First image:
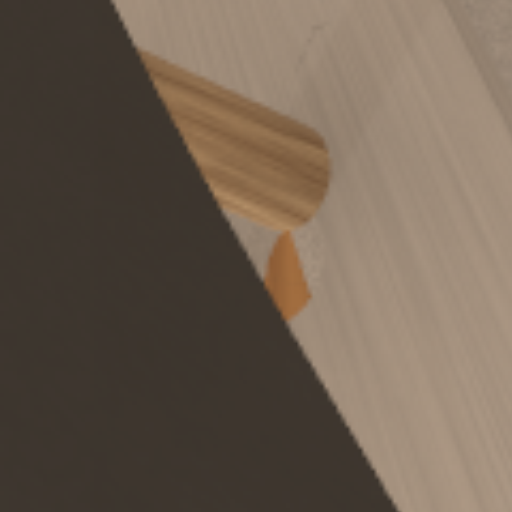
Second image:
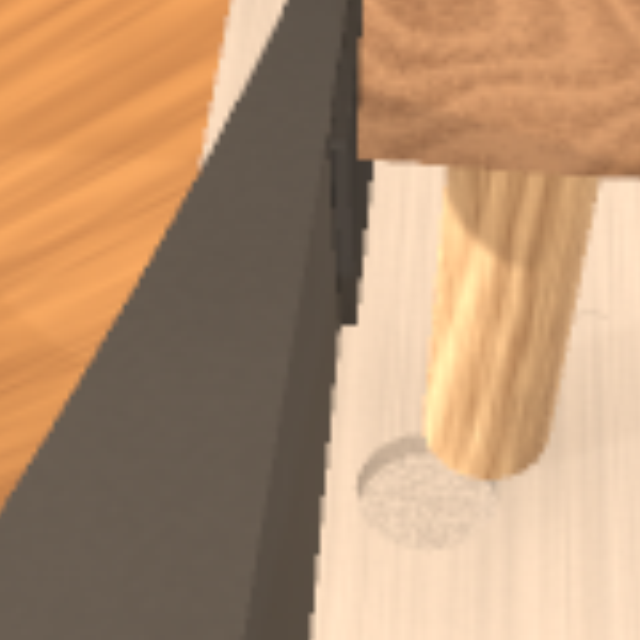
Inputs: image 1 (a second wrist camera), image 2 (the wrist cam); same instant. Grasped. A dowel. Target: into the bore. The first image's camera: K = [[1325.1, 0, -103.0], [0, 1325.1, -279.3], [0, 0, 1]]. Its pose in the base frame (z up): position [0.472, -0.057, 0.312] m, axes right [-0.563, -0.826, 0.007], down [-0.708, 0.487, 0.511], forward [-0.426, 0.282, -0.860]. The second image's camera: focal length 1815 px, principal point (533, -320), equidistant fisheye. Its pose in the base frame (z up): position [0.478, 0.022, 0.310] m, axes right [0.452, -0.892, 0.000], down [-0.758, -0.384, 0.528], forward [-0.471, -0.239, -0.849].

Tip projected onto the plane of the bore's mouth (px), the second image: (486, 429)
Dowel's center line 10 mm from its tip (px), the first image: (212, 142)
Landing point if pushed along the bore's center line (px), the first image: (293, 178)
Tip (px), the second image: (486, 425)
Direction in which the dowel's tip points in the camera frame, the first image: [0.83, 0.44, 0.35]
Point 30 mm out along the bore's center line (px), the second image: (429, 252)
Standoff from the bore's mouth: 0.6 mm
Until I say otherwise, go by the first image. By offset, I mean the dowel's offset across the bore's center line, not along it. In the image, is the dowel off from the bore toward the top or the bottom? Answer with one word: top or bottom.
top
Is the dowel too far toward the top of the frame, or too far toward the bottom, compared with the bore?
Too far toward the top
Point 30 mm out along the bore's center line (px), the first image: (14, 146)
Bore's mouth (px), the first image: (280, 261)
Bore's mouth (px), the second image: (427, 490)
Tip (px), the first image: (289, 176)
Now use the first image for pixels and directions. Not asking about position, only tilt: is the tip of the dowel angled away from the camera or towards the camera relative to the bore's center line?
Away
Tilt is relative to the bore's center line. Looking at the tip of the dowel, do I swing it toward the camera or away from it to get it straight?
Toward
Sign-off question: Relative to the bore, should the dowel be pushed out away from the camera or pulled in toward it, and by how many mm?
In toward the camera, 1.9 mm
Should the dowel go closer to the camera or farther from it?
Closer
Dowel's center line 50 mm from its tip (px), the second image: (546, 7)
